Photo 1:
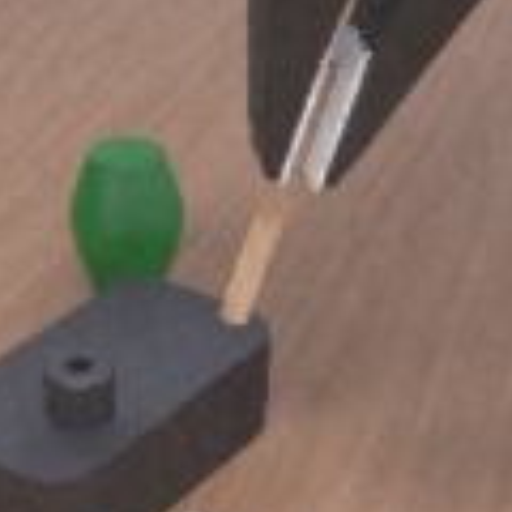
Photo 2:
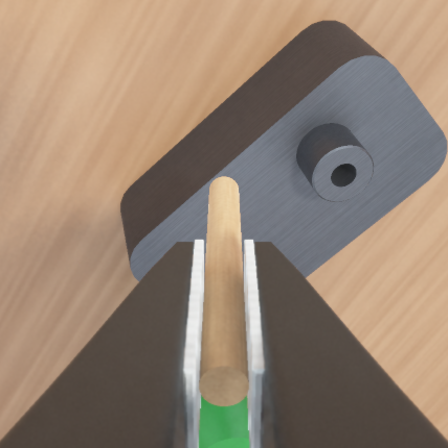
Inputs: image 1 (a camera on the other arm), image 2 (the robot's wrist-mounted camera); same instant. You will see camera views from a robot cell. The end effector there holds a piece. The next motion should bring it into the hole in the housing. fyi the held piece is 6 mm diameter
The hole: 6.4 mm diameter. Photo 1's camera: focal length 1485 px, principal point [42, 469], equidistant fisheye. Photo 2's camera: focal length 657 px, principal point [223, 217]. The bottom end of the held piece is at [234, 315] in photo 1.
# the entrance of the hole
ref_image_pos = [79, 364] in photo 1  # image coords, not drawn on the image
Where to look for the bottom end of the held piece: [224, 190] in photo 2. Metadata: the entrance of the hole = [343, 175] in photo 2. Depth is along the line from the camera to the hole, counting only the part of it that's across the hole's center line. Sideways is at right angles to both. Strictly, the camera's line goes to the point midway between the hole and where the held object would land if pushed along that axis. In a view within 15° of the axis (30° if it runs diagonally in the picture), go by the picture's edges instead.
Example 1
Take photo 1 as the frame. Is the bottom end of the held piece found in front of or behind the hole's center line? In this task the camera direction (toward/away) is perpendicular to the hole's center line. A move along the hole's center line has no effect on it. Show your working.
Photo 1: tip at [234, 315], hole at [79, 364]
Photo 2: tip at [224, 190], hole at [343, 175]
Let g be the gap along the axis, d the offset away from photo 1's camera, and s the offset to the right in photo 1
s ≈ 32.5 mm
In photo 1 it looks 9.3 mm out along the axis: 0.85 g + 0.53 d - 0.03 s = 9.3
In photo 2 it looks -21.0 mm across the axis (right is positive): -0.75 d - 0.66 s = -21.0
Solving: g = 12.5 mm, d = -0.6 mm
Answer: in front

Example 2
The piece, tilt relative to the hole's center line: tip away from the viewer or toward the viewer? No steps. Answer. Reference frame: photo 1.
away

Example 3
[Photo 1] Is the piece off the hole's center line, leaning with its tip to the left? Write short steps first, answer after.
Tip at [234, 315]
30 mm back along its center line: [277, 197]
If it were straight, that would be at [238, 184]
The difference has a component of 38.0 px to the right
At about 5.09 px/mm, that's 38.0 / 5.09 = 7.5 mm
Its rear end leans asin(7.5 / 30) = 14° that way, so its tip points to the left
Answer: yes
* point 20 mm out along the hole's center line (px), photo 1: [76, 282]
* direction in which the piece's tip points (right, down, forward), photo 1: [-0.20, 0.71, 0.68]
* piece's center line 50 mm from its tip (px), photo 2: [224, 332]
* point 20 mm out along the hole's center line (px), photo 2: [378, 222]
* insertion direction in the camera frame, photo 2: [-0.22, -0.55, 0.80]
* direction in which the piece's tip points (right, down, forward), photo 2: [0.00, -0.42, 0.91]
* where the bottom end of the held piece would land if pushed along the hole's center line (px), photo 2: [211, 160]
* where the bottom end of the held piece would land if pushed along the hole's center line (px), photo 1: [232, 367]

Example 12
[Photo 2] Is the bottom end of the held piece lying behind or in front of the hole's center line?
in front
